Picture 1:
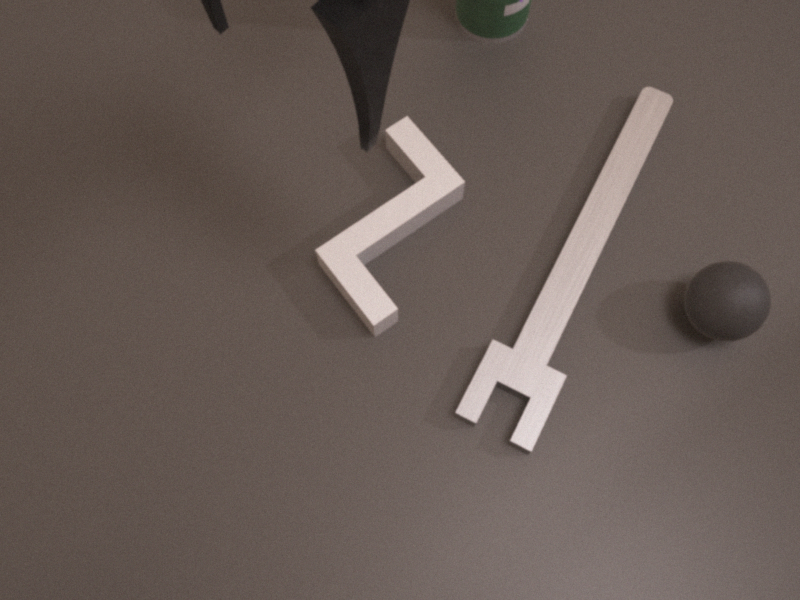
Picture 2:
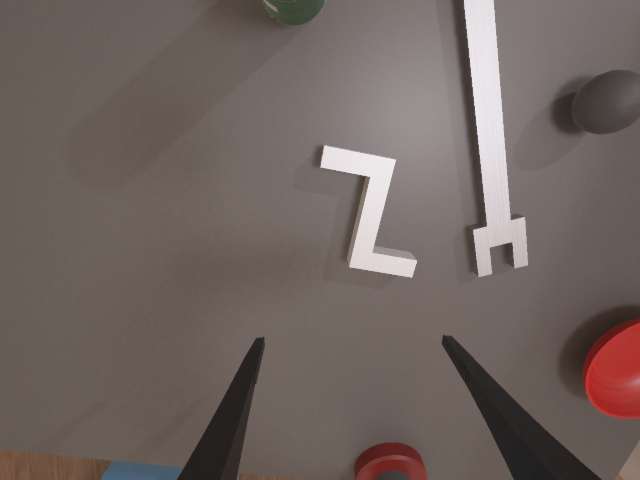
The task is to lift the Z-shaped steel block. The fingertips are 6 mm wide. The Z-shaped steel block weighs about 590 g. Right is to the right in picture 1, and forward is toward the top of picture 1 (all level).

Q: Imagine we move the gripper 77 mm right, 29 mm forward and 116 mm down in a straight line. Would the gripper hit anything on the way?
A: No.
